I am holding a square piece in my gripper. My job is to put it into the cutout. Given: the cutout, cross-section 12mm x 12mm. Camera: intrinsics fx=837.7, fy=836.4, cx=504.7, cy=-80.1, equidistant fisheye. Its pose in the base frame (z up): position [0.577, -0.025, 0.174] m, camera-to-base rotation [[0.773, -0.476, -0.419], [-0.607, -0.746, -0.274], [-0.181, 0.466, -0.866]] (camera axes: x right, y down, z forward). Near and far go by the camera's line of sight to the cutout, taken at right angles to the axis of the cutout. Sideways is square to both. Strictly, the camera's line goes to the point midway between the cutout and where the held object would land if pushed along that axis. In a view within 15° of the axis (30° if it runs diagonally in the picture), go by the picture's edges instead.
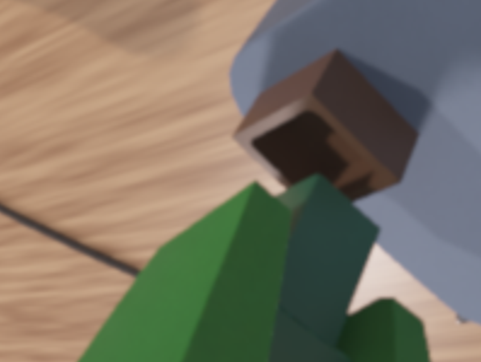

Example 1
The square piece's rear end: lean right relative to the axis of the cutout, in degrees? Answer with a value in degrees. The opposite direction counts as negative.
0
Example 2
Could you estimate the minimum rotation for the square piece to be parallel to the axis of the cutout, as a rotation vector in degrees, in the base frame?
[0, 0, 0]
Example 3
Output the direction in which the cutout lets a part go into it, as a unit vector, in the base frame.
[0.00, 0.00, -1.00]
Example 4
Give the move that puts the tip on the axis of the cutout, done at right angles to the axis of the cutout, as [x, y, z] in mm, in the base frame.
[4.0, 6.3, 0.0]
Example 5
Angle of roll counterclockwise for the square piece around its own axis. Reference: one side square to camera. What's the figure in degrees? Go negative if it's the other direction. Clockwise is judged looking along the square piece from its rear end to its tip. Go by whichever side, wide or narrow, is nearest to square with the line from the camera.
-26
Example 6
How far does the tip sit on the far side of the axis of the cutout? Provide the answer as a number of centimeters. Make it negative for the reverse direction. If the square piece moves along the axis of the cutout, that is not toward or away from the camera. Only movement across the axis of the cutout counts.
0.6
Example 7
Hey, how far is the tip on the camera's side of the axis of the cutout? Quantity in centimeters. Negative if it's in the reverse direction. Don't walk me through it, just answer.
-0.6
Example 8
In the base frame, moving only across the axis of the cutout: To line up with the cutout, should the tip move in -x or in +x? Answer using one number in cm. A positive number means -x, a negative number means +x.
-0.4
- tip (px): (323, 215)
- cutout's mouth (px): (313, 160)
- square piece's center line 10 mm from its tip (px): (293, 278)
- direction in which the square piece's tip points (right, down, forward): [0.18, -0.47, 0.87]
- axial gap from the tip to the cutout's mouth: 0.2 cm
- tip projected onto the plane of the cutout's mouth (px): (328, 204)
